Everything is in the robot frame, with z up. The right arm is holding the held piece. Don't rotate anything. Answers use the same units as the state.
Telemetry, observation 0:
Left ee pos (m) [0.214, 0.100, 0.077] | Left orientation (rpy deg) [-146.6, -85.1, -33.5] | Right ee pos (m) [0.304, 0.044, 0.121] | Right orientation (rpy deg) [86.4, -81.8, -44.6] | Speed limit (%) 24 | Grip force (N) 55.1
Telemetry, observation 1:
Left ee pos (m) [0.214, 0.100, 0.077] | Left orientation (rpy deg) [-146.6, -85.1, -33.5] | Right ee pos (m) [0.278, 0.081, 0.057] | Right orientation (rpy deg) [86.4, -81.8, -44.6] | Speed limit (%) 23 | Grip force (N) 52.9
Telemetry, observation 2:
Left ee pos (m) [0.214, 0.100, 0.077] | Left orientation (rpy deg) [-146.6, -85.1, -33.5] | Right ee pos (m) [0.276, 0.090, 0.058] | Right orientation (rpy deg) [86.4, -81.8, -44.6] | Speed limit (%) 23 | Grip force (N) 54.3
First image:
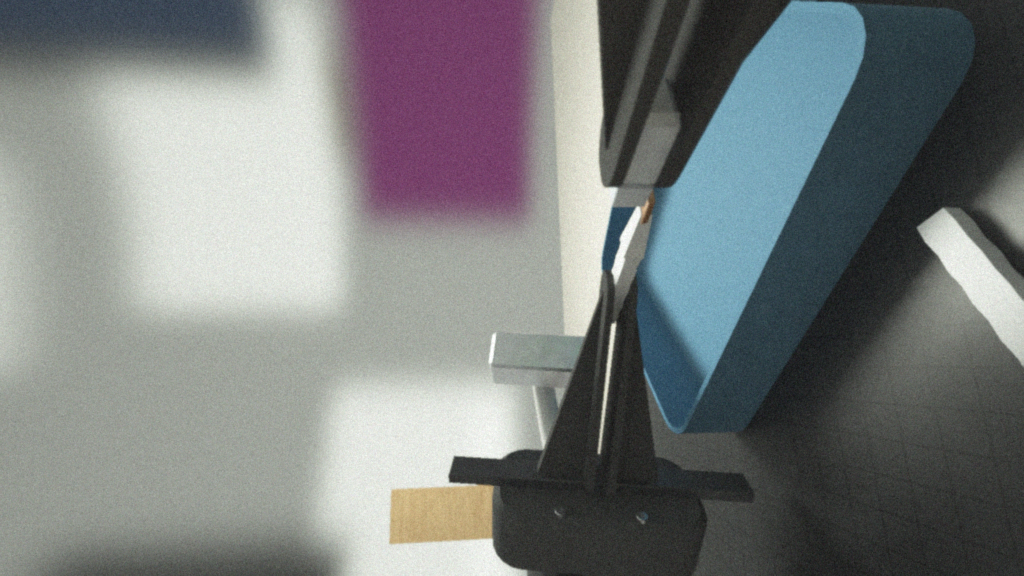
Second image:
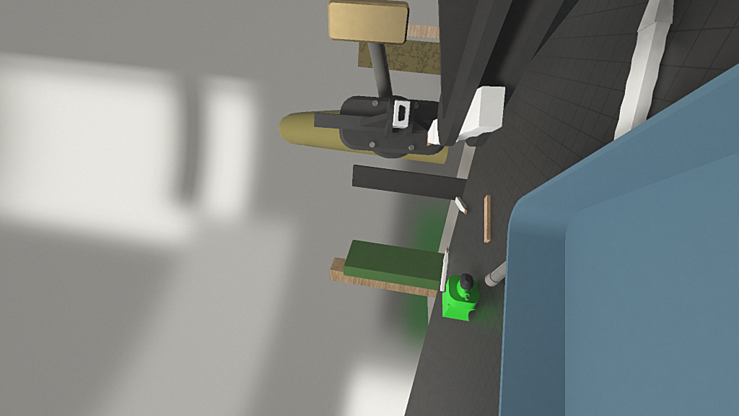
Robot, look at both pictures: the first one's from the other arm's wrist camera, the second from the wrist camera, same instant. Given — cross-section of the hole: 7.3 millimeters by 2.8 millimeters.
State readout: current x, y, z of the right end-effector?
[0.276, 0.090, 0.058]

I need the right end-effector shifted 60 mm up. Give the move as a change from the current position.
[0.000, 0.000, 0.060]

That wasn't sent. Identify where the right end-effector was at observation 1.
[0.278, 0.081, 0.057]
